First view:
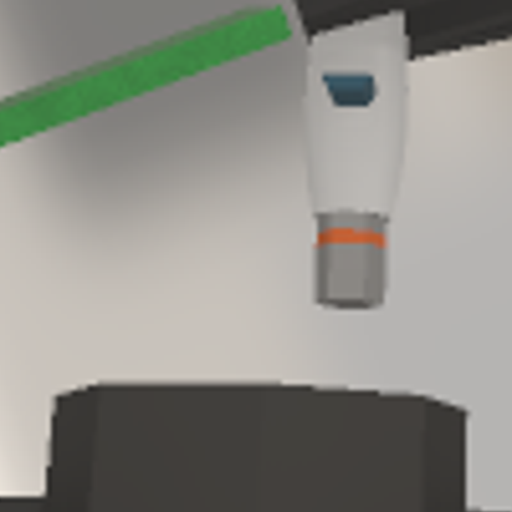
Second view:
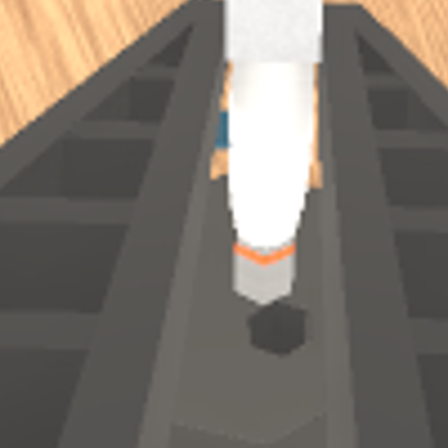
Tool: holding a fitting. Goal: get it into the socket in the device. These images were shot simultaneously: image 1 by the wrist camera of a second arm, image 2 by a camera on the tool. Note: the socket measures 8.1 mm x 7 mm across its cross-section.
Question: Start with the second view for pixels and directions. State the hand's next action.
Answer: Twist the fitting 10 deg counterclockwise, as seen from its tail end. Shift the fitting 2.1 mm right and 2.9 mm farther from the camera. Then push it straight in.

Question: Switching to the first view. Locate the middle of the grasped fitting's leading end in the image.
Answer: x=349, y=304

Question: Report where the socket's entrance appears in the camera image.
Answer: x=319, y=407

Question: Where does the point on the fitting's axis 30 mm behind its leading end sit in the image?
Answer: x=359, y=30

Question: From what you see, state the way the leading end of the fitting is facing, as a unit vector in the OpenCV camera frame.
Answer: [-0.03, 0.96, -0.28]

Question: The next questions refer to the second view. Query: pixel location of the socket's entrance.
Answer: x=279, y=325

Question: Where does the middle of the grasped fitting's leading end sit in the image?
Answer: x=264, y=279

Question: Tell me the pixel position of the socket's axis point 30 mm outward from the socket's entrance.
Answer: x=292, y=123

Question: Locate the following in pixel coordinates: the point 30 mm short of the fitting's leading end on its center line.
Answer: x=273, y=63

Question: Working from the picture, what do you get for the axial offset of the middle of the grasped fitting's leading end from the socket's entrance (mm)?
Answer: 10.3 mm

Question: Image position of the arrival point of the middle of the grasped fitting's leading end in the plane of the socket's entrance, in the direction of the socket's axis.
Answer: x=260, y=346

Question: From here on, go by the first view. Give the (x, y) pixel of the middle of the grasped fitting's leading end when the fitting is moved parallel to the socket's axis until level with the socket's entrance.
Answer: x=345, y=405

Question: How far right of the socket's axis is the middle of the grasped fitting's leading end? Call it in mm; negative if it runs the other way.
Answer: +2.6

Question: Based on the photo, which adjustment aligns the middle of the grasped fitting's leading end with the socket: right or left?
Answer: left
